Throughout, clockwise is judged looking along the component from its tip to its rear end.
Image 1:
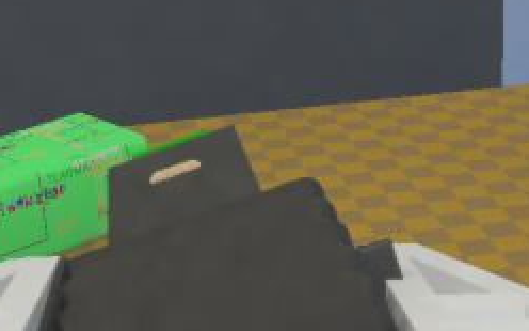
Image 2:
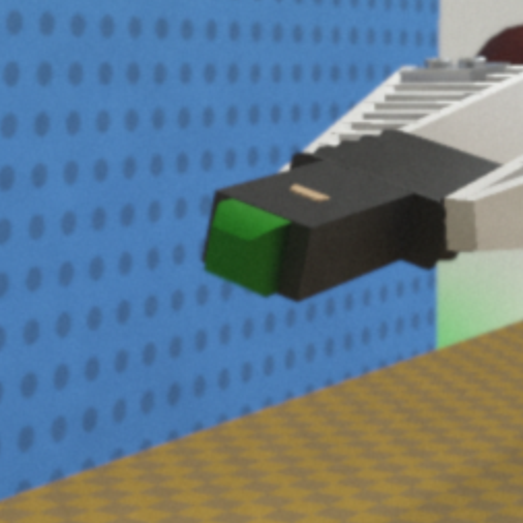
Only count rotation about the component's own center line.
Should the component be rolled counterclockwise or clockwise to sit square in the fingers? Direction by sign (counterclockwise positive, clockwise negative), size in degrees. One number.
17
